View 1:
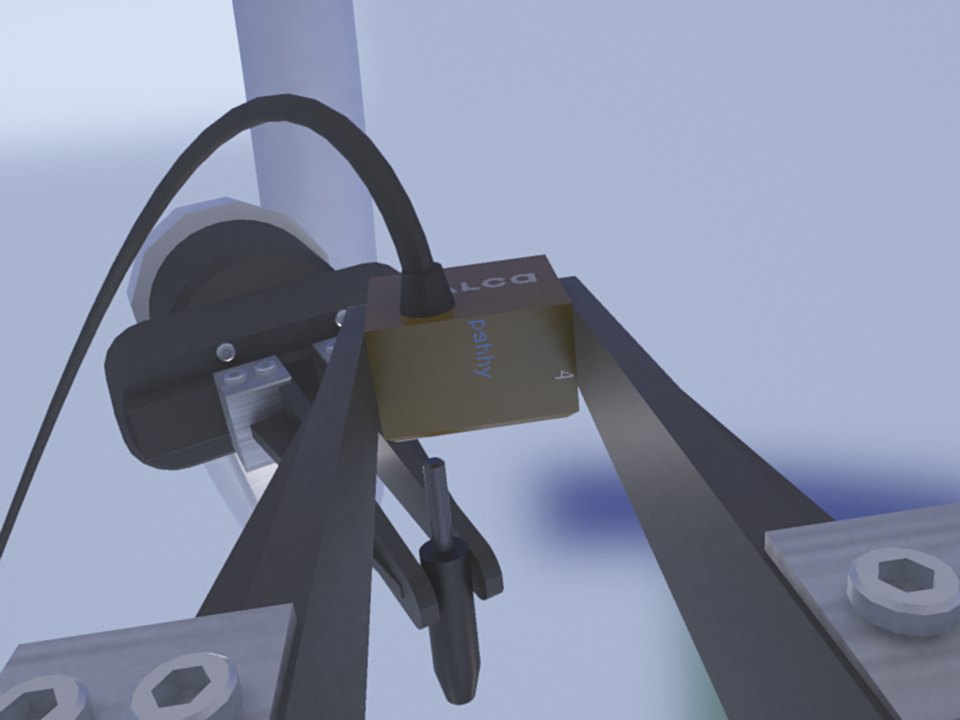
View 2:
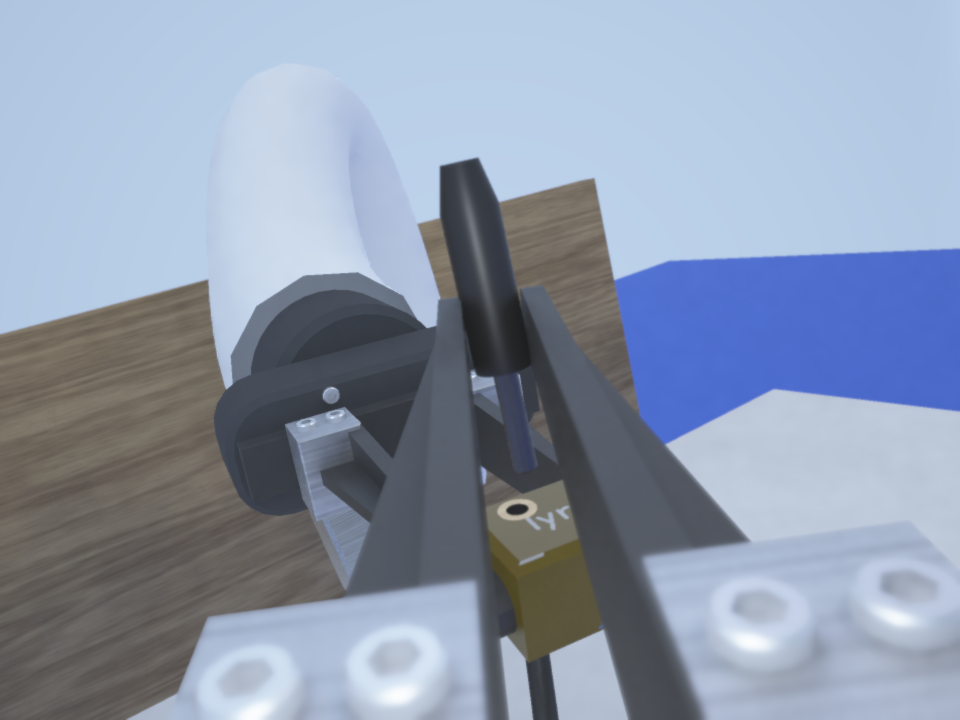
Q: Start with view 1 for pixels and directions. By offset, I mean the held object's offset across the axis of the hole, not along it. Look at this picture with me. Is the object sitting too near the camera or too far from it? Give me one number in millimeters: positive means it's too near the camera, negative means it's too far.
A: -13.5 mm
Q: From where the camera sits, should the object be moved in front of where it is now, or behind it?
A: in front
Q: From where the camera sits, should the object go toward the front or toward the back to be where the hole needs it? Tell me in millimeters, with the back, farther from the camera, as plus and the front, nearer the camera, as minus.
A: -13.5 mm
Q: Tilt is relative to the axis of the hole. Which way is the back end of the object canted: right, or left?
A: It's canted left.
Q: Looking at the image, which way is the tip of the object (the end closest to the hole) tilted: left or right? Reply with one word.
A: right
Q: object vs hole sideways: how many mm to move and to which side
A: 2.8 mm, right
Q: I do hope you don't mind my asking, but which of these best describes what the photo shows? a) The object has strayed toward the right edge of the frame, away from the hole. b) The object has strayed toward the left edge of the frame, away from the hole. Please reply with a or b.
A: b
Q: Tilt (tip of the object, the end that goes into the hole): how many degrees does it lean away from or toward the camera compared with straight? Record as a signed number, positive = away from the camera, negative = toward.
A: 7°
